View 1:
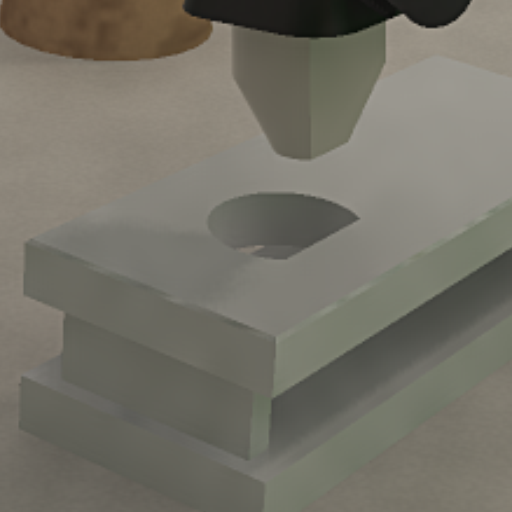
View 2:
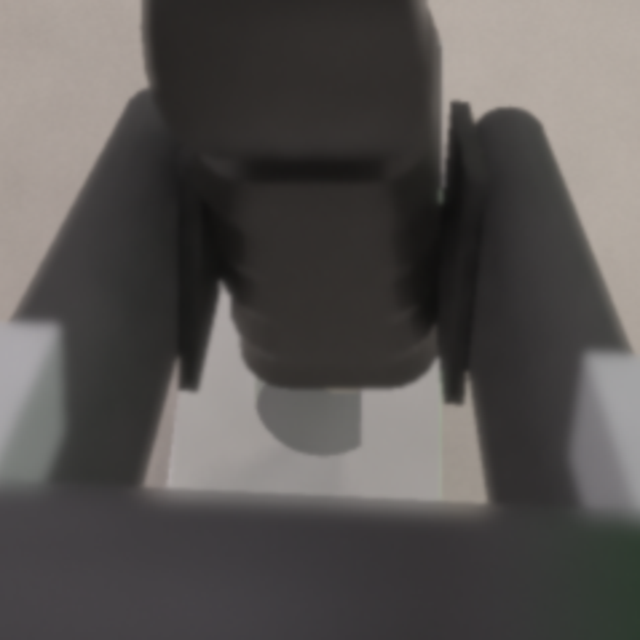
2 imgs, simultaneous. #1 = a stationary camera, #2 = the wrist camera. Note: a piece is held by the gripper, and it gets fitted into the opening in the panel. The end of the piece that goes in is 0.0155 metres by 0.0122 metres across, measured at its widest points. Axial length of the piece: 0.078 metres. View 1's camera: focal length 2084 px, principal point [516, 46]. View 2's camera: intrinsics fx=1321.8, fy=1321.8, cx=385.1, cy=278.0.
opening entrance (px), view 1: [286, 225]
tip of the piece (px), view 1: [311, 146]
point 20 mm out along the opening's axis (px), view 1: [300, 40]
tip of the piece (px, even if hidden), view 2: [350, 359]
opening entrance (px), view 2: [323, 391]
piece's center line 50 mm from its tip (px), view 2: [314, 56]
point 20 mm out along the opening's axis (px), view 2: [328, 306]
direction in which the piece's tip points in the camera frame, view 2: [0.03, 0.51, 0.86]
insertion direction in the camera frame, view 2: [-0.06, 0.51, 0.86]
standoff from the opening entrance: 0.010 m
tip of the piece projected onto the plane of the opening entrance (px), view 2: [346, 397]
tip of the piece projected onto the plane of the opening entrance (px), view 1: [304, 235]
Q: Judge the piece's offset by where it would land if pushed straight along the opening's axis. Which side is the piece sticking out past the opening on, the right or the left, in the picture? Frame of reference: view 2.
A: right
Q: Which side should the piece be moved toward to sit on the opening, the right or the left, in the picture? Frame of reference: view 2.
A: left
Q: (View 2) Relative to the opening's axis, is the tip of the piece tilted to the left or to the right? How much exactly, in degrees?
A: right, 5.5°
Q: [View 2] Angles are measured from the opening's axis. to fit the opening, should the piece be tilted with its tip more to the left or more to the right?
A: left
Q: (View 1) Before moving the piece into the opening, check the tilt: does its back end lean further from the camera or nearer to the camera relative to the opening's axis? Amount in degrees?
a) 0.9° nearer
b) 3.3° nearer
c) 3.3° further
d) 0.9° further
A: c
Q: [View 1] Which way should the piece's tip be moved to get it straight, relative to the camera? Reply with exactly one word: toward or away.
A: away
